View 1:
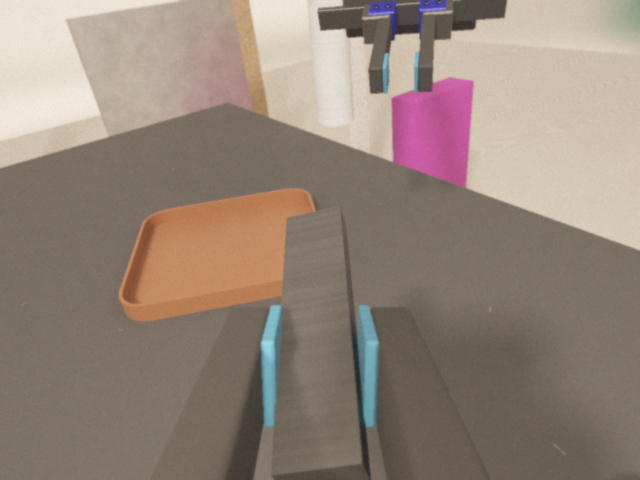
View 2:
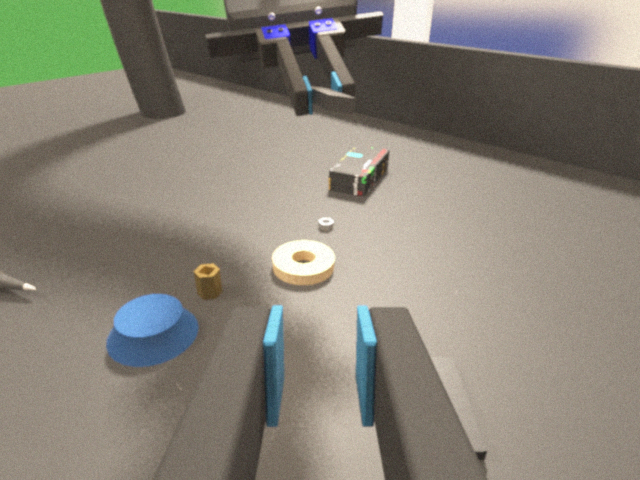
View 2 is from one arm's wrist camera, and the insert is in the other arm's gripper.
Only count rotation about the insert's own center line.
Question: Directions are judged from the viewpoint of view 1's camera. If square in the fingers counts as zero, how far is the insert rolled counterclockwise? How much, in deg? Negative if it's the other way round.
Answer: 15
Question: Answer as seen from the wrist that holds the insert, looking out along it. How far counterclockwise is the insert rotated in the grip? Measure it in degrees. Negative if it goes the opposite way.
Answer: 15
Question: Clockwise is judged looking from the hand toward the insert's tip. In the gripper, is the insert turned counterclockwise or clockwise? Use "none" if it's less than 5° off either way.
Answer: Counterclockwise
